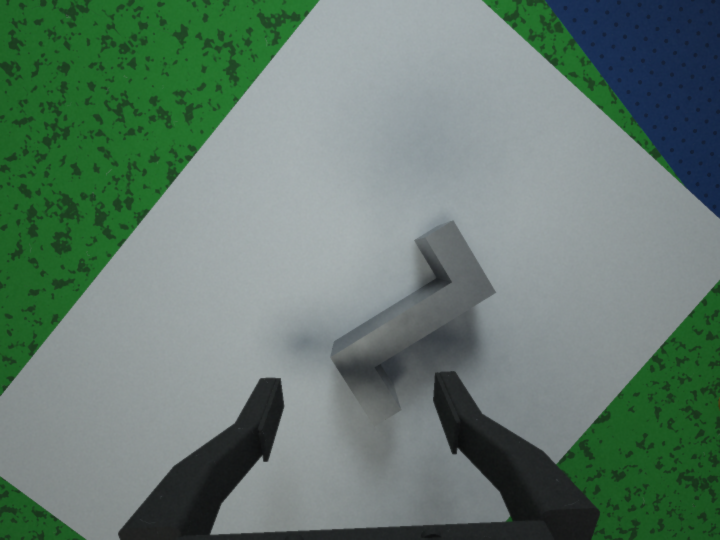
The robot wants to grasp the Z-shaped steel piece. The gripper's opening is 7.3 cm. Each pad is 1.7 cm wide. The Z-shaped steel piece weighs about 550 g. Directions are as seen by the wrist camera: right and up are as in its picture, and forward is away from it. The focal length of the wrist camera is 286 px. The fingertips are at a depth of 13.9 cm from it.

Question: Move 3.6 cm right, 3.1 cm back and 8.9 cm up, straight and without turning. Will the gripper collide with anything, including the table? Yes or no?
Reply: No

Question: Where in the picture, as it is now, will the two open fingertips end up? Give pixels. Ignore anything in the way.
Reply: (356, 190) and (549, 185)
